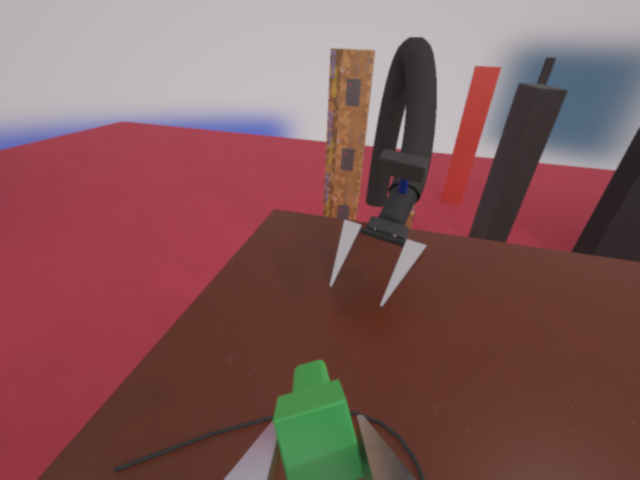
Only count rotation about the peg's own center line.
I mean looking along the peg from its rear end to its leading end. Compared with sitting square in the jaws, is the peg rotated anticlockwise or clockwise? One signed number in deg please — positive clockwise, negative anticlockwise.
-15
